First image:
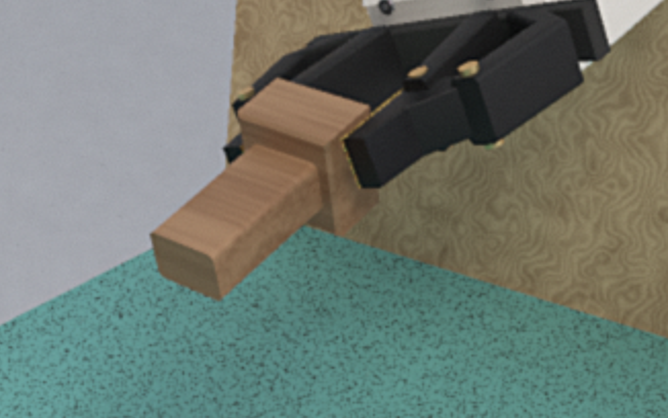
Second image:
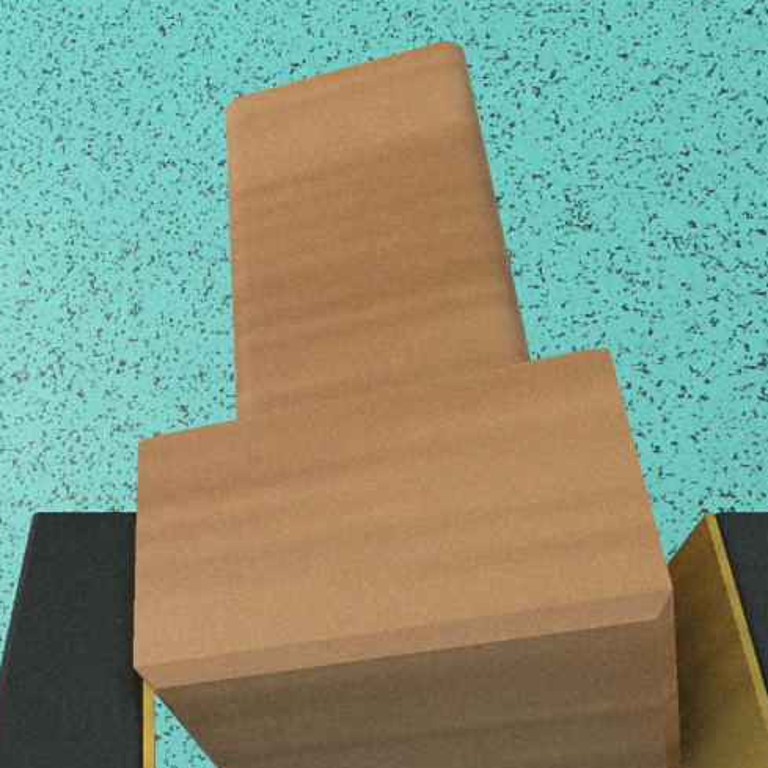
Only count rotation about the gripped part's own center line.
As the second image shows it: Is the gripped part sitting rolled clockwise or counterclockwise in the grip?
counterclockwise

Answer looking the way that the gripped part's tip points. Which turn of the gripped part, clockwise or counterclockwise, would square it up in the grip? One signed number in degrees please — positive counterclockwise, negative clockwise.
-20
